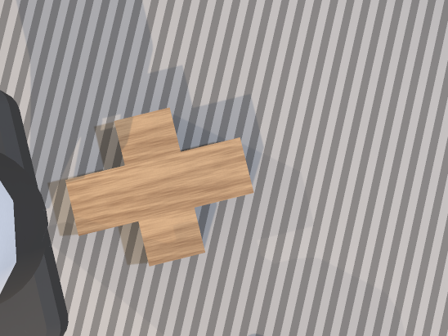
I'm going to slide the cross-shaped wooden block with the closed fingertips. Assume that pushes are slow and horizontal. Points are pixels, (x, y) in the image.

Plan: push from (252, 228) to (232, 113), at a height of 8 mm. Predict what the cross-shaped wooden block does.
It slides, and turns counterclockwise by about 45° (seen from above).

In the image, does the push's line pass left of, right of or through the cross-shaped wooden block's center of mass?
Right of it

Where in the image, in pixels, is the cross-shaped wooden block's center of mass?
(160, 186)

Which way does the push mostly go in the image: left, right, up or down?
up
